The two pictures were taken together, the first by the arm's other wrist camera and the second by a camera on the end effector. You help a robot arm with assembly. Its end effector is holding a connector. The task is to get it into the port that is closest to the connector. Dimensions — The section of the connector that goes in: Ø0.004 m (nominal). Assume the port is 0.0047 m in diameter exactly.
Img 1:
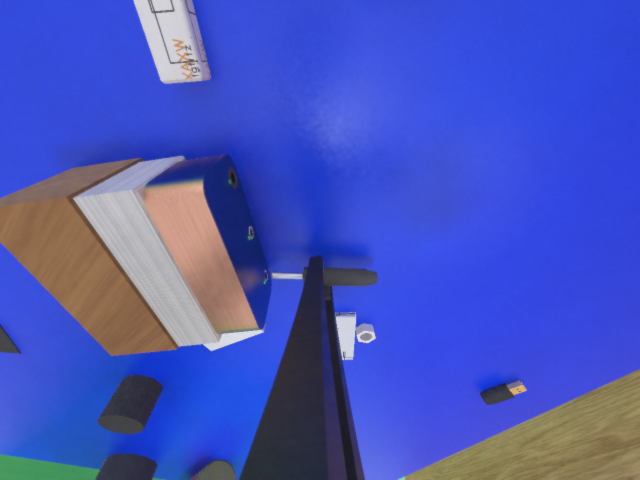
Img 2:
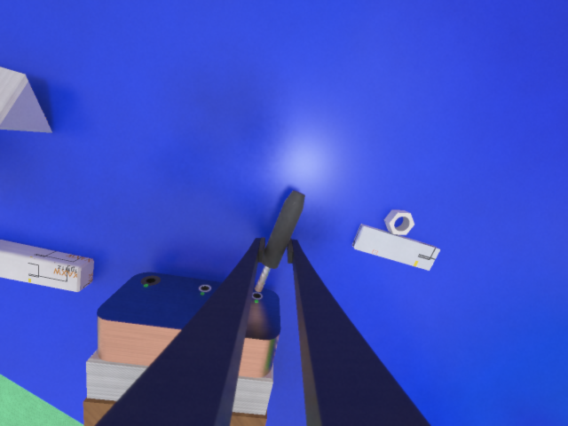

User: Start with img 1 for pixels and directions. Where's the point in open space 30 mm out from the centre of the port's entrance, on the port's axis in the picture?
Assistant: x=317, y=269
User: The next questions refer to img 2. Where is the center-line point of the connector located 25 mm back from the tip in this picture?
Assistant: x=273, y=252
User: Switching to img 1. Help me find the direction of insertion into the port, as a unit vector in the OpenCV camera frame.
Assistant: [-0.99, 0.12, 0.07]
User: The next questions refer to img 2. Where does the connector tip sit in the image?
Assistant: x=257, y=290
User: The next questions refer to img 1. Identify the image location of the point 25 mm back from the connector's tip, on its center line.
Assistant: x=315, y=276
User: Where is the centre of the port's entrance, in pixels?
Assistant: x=265, y=275
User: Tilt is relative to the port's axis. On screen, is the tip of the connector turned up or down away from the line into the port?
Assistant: up
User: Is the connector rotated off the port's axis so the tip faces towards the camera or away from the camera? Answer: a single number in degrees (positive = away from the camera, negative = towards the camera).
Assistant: -7
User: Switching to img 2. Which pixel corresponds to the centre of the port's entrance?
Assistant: x=256, y=295
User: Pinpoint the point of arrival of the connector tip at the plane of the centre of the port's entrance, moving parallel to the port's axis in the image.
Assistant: x=256, y=296
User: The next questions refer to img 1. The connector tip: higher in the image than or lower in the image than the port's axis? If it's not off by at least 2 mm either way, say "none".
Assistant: none
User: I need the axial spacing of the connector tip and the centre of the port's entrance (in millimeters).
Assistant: 3.7
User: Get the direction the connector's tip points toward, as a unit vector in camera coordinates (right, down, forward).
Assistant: [-1.00, -0.03, -0.04]
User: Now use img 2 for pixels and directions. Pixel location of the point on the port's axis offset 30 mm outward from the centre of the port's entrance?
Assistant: x=266, y=247
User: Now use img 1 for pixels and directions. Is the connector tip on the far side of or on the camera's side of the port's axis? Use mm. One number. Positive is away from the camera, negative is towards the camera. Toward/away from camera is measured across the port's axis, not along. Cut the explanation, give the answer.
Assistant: -0.3
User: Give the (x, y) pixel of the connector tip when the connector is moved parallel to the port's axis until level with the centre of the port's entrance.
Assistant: x=265, y=275
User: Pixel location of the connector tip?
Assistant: x=271, y=275
